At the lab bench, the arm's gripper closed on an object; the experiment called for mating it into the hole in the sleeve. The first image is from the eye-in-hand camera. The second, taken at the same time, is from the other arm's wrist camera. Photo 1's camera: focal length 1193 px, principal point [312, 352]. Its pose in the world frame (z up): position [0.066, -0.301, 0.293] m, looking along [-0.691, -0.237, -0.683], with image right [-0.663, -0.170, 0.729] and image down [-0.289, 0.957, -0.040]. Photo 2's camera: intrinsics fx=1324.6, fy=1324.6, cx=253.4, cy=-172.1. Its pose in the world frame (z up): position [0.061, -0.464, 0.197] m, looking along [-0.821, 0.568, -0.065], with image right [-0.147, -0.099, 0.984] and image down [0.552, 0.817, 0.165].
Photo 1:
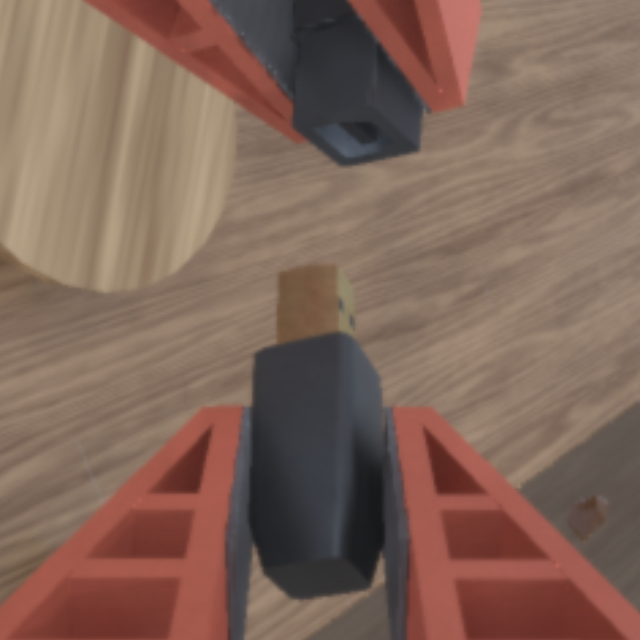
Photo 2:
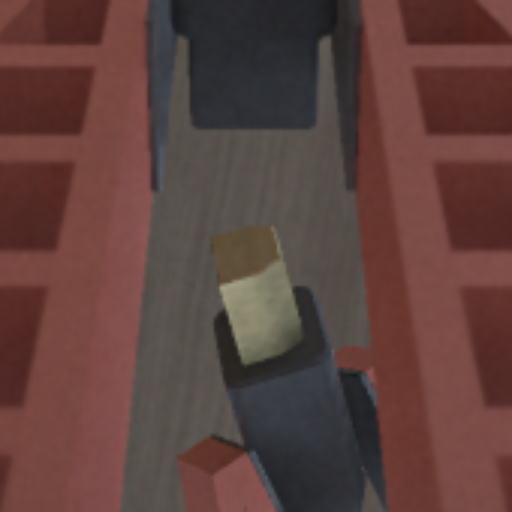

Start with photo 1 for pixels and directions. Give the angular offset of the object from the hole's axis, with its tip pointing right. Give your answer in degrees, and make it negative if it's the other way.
-5
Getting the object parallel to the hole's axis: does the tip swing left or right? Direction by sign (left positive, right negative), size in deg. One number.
-5
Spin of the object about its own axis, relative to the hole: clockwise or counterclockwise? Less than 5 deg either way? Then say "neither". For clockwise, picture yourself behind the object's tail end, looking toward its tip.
clockwise
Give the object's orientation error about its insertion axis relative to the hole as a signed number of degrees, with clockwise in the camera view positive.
11°
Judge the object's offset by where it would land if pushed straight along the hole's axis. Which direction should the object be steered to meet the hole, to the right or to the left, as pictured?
It should be steered to the right.
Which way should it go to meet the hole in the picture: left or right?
Right
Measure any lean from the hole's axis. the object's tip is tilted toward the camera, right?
no
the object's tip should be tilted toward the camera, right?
yes
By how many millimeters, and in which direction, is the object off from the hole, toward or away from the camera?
3 mm toward the camera
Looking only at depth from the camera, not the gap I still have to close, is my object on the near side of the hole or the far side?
It's on the near side.
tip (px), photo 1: [318, 282]
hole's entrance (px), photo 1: [356, 138]
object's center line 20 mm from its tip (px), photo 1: [318, 424]
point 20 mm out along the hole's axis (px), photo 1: [342, 280]
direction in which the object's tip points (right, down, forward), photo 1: [0.00, -0.83, 0.55]
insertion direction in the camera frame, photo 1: [0.10, -0.95, 0.30]
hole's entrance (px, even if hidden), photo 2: [253, 80]
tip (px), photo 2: [245, 249]
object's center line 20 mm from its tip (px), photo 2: [284, 383]
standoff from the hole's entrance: 22 mm
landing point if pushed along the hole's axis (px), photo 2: [245, 109]
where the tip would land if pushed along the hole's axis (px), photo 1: [334, 125]
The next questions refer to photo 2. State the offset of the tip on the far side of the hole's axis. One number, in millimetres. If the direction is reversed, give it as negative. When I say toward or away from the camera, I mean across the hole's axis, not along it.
-4
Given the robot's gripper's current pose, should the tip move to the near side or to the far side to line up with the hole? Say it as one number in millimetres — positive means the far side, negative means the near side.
4
